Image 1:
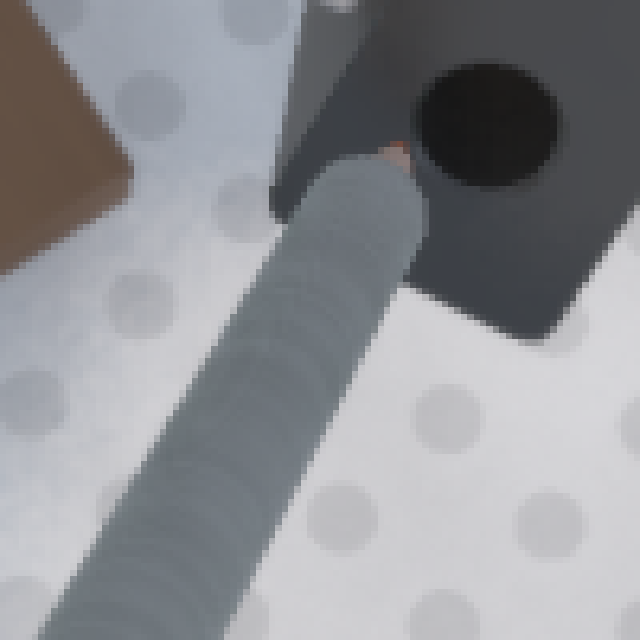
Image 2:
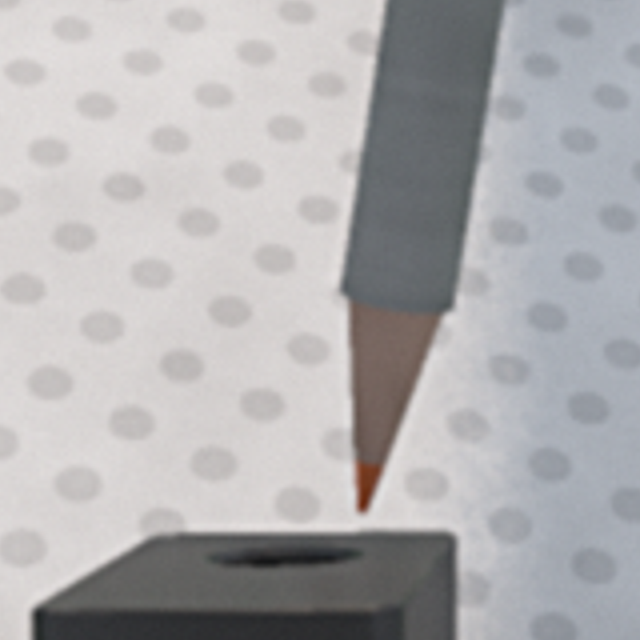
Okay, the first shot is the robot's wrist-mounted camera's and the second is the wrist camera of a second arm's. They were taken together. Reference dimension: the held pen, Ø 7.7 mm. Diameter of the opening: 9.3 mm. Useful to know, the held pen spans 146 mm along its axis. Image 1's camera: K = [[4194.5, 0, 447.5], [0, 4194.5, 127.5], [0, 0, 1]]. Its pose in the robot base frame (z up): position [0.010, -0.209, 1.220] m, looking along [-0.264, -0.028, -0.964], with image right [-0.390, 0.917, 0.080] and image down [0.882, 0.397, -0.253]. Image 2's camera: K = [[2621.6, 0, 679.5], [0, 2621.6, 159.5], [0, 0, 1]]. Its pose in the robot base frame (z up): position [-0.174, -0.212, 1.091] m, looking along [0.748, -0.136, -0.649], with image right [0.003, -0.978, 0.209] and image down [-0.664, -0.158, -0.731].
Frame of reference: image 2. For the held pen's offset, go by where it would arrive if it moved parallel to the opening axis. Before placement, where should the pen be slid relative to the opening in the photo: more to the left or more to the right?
It should be slid more to the left.
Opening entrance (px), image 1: (487, 130)
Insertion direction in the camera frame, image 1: [0.05, -0.48, 0.87]
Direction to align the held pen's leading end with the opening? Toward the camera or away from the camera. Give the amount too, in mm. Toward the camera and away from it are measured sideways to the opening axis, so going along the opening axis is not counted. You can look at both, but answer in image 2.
1.9 mm toward
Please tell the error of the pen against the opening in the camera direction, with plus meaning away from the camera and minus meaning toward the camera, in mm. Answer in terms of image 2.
+1.9 mm
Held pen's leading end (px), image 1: (402, 147)
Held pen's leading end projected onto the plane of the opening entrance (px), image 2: (362, 550)
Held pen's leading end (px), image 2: (362, 512)
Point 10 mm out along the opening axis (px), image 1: (480, 206)
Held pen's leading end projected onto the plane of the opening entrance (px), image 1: (405, 129)
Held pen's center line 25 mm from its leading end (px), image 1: (337, 266)
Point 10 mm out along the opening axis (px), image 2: (283, 402)
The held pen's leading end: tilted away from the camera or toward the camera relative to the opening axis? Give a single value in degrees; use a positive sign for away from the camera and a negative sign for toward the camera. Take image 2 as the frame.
+10
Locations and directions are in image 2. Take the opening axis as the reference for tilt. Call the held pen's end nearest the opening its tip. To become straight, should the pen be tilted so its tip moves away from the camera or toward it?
It should be tilted so its tip moves toward the camera.
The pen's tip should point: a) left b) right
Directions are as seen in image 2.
b
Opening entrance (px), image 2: (284, 556)
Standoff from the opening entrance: 2.5 mm
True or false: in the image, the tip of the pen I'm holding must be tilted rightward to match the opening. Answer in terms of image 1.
False
